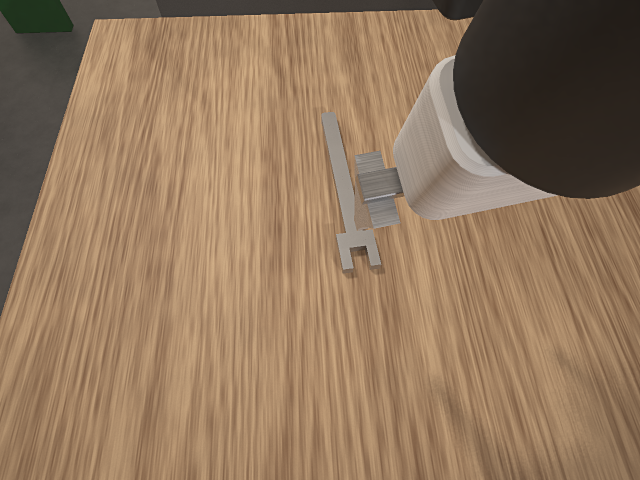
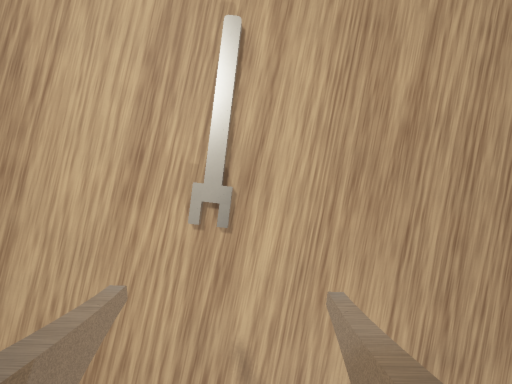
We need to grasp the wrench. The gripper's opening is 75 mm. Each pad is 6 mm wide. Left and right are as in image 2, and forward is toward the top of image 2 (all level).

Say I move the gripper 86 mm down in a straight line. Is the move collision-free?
Yes
